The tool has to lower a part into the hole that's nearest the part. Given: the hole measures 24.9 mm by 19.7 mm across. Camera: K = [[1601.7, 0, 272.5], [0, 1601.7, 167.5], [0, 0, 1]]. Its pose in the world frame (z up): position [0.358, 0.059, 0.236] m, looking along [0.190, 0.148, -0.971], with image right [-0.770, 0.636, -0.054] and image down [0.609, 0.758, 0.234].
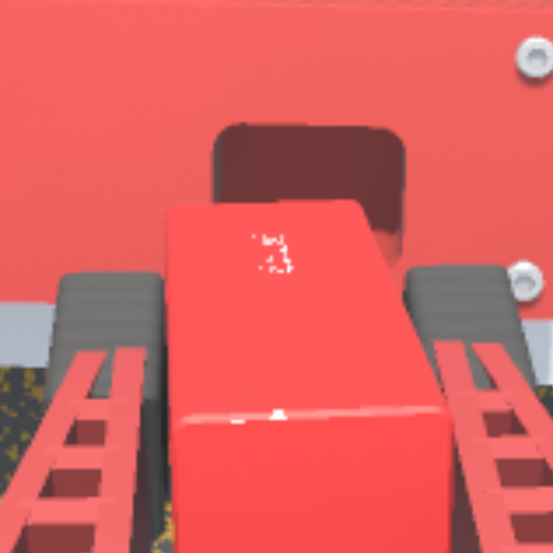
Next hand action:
Swing the part's tail end 7° to the left and 2° toward the top of the picture, pivoting on its tip. Shift the part 3 mm to the right and 4 mm toward the bottom of the picture. Then slide it straight in.

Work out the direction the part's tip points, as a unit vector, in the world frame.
[0.08, -0.11, -0.99]

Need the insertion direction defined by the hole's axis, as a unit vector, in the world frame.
[0.00, 0.00, -1.00]

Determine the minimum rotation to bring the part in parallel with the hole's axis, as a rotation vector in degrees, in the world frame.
[6, 4, 0]
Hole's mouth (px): (308, 199)
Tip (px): (264, 271)
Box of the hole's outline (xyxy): [211, 122, 407, 275]
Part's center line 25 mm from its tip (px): (284, 366)
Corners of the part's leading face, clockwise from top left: (163, 204), (362, 198), (362, 336), (167, 343)
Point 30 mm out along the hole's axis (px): (299, 268)
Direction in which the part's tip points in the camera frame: [-0.07, -0.27, 0.96]

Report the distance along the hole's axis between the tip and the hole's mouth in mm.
Can't tell exactly from nearly end-on: roughly 35 to 57 mm. A side view would help.
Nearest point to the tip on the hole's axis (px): (293, 310)
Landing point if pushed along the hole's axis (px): (284, 168)
